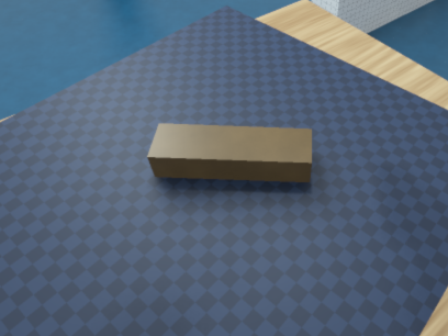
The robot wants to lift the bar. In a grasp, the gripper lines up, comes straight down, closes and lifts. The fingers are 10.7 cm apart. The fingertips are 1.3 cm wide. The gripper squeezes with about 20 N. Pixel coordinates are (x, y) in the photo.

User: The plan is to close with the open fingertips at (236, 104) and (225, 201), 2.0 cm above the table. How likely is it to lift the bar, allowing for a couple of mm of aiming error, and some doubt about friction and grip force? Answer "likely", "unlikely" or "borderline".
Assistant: likely
